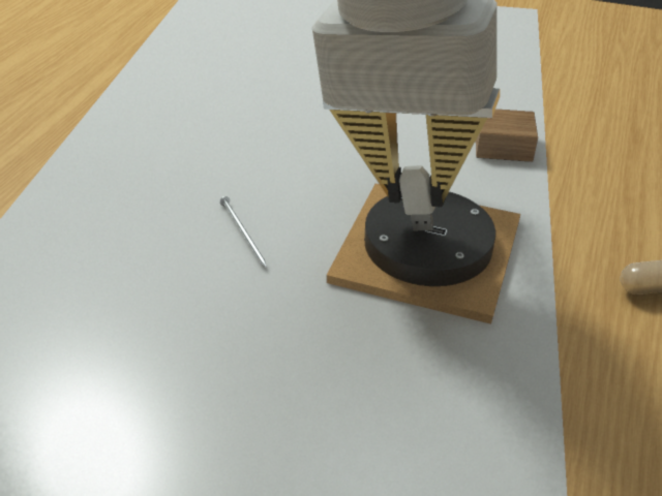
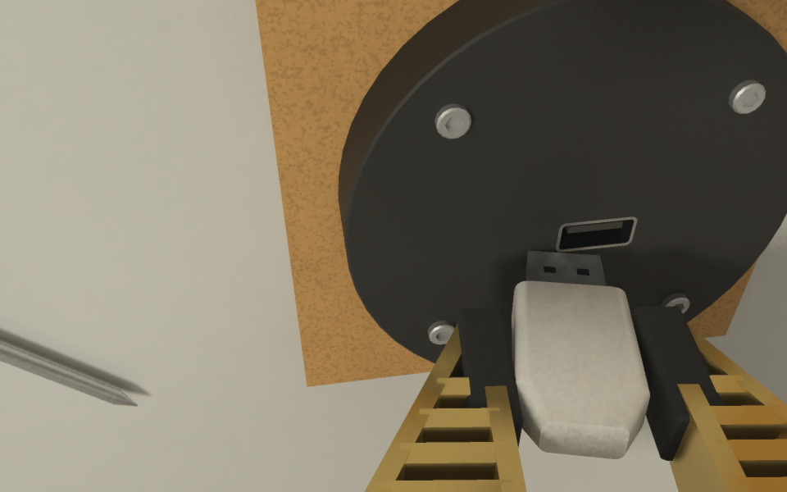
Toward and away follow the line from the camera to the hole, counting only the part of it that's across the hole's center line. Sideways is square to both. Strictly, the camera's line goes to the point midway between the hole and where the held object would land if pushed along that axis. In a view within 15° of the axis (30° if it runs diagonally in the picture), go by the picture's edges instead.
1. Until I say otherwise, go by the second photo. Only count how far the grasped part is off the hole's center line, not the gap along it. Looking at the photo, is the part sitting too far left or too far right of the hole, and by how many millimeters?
Too far left, 7 mm
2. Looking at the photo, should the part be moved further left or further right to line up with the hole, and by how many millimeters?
Further right, 7 mm
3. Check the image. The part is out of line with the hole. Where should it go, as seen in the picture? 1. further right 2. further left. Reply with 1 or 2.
1
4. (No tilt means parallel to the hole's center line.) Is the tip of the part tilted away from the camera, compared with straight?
Yes
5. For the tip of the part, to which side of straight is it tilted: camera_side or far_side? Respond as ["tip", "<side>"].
["tip", "far_side"]
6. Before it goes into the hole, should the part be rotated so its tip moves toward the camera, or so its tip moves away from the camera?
It should be rotated so its tip moves toward the camera.
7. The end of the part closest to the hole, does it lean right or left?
It leans right.
